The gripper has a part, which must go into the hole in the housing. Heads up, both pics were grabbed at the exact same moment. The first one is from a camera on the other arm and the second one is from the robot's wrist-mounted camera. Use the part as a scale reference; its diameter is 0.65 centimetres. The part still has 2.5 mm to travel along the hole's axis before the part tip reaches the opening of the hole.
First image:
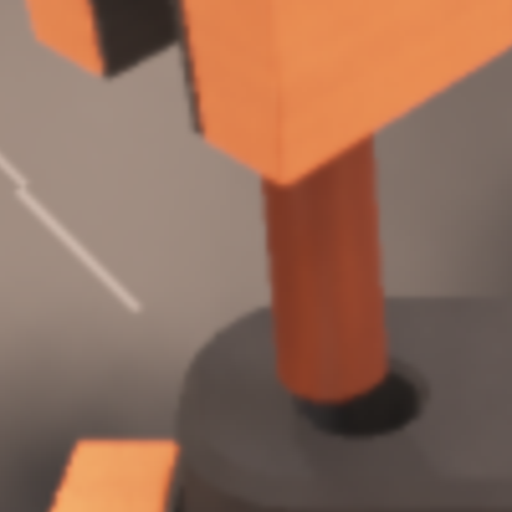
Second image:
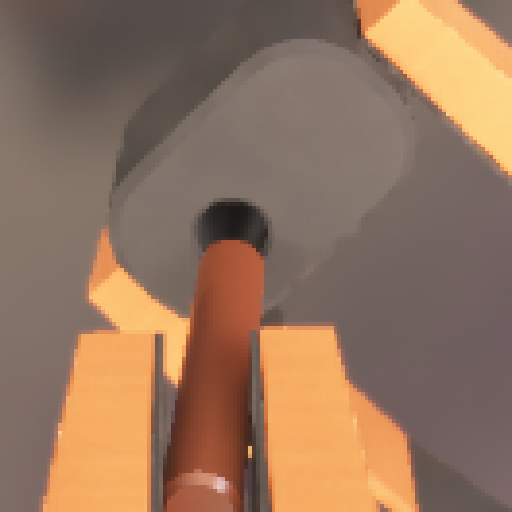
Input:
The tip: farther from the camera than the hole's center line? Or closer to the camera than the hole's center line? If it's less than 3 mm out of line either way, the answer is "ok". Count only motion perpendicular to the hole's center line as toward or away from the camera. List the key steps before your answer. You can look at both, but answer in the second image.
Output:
The second image: tip at (232, 266), hole at (231, 235)
The first image: tip at (333, 376), hole at (360, 394)
Let g be the gap along the axis, d the offset away from the second image's camera, and s the offset to the right in the second image
s ≈ 0.1 mm
In the second image it looks 3.1 mm out along the axis: 0.44 g + 0.9 d = 3.1
In the first image it looks 1.1 mm out along the axis: 0.8 g - 0.39 d - 0.45 s = 1.1
Solving: g = 2.5 mm, d = 2.2 mm
So: ok

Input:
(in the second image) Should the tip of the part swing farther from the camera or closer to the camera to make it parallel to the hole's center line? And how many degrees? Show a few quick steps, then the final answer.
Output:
Tip at (232, 266)
30 mm back along its center line: (209, 441)
If it were straight, that would be at (229, 441)
The difference has a component of 0.4 px farther from the camera
At about 10.88 px/mm, that's 0.4 / 10.88 = 0.0 mm
Its back end leans asin(0.0 / 30) = 0° that way
So: 0 deg

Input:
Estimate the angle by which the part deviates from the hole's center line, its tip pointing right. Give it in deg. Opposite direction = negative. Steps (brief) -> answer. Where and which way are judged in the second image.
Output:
Tip at (232, 266)
30 mm back along its center line: (209, 441)
If it were straight, that would be at (229, 441)
The difference has a component of 20.5 px left
At about 12.42 px/mm, that's 20.5 / 12.42 = 1.7 mm
Its back end leans asin(1.7 / 30) = 3° that way, so its tip points right
So: 3

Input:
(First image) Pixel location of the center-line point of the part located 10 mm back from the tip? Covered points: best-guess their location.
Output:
(322, 229)

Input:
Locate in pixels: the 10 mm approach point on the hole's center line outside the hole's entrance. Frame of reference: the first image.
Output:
(357, 253)

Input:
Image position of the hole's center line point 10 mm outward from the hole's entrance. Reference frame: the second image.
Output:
(230, 282)

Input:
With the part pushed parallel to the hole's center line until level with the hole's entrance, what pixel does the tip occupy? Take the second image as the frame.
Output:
(232, 255)

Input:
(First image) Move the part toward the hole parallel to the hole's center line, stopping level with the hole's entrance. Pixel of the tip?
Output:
(334, 410)

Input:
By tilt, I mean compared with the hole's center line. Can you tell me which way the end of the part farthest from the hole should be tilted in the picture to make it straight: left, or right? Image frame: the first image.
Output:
Right
